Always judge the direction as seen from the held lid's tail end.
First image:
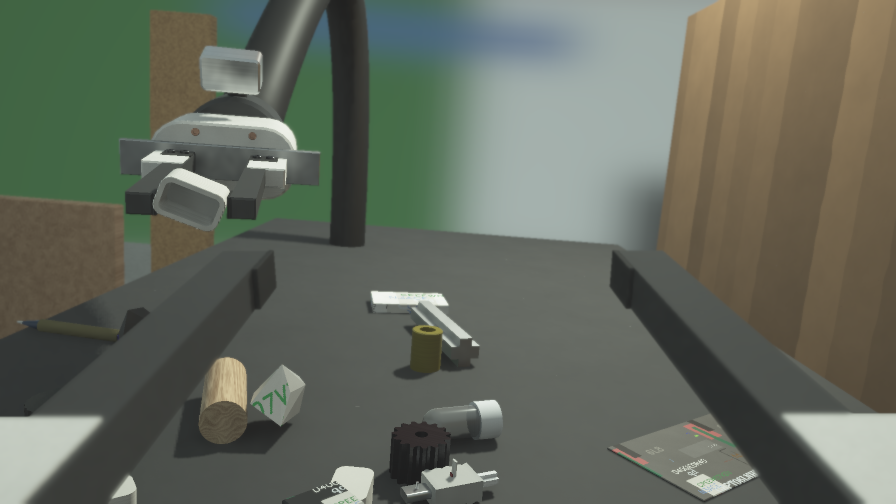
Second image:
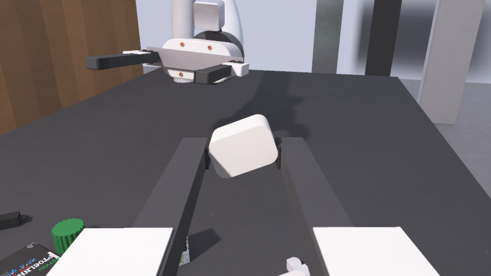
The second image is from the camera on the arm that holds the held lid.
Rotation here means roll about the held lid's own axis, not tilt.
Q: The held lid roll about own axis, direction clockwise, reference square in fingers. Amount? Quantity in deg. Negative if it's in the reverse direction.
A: -20.4
